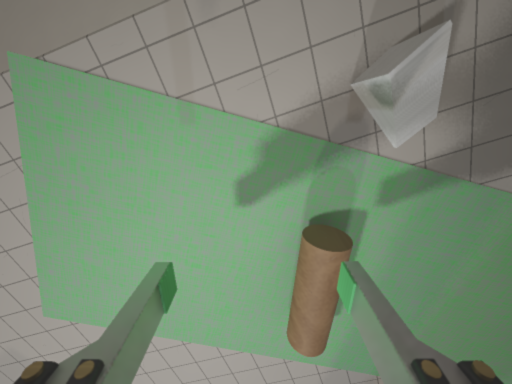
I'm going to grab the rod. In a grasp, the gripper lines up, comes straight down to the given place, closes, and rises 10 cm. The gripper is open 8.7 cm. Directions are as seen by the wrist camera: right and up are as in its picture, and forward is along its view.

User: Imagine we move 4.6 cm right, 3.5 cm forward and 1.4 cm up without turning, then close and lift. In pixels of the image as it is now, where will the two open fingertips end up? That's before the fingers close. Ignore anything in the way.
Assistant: (260, 235) and (385, 235)

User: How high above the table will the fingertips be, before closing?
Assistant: 2.1 cm

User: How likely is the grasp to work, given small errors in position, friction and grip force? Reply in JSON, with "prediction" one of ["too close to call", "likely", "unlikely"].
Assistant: {"prediction": "likely"}

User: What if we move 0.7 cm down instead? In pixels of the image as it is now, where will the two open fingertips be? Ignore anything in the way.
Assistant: (175, 288) and (338, 287)

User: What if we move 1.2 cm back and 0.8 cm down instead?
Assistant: (165, 303) and (349, 302)

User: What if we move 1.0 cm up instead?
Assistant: (175, 257) and (338, 256)

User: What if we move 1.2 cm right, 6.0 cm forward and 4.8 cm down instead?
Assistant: (218, 306) and (325, 305)
